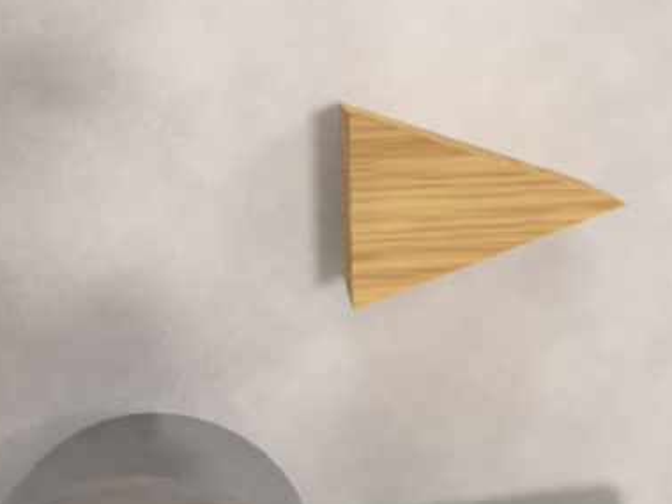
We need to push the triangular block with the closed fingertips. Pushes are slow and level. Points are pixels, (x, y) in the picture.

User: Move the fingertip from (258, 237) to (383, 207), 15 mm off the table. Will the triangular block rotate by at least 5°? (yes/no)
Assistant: no
